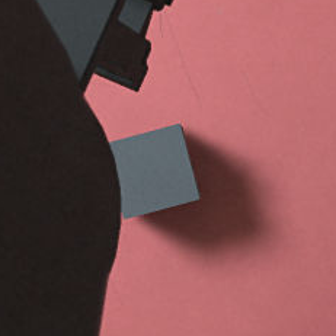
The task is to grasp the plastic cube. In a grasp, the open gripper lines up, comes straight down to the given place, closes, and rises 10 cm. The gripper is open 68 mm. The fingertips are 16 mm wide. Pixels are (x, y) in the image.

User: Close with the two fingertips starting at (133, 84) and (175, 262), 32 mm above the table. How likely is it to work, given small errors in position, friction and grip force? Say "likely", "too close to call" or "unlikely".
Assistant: unlikely
